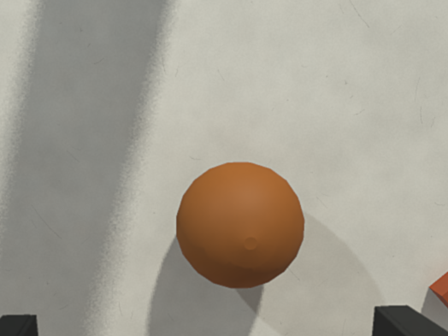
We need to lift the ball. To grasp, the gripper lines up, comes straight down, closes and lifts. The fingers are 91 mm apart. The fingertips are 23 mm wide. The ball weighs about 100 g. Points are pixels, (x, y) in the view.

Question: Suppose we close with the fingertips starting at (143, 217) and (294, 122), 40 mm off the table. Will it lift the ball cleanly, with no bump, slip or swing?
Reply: No
